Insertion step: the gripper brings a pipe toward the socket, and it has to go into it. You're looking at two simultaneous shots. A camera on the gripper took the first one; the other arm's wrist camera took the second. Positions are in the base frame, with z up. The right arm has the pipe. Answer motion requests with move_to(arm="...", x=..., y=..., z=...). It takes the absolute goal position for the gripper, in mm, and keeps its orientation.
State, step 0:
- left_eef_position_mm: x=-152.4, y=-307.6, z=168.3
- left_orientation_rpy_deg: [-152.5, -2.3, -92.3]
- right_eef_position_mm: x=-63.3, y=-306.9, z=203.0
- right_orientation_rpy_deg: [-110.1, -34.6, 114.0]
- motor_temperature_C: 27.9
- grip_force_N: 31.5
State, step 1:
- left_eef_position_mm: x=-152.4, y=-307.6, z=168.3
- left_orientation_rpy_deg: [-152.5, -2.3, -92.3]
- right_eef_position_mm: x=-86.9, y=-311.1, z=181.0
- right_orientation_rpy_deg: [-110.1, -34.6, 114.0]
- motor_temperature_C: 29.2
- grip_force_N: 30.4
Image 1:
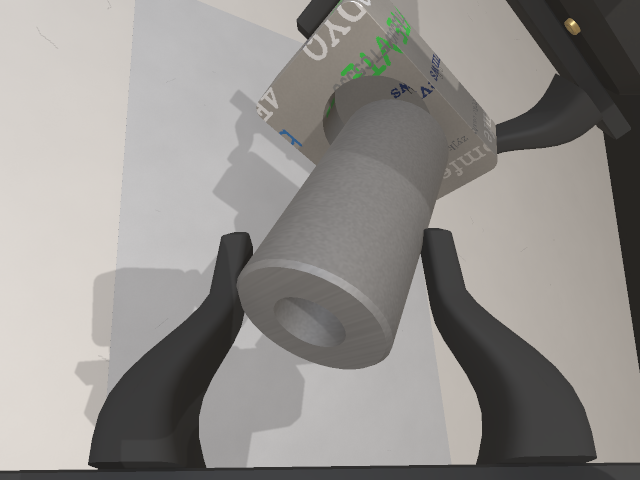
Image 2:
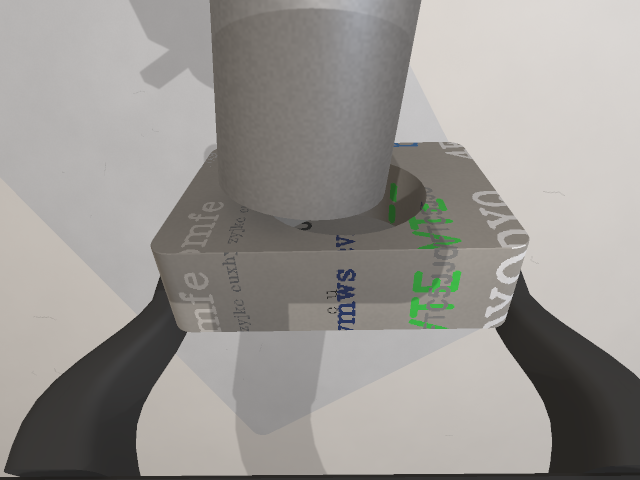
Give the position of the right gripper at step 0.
x=-63.3, y=-306.9, z=203.0

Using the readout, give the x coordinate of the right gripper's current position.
-86.9 mm
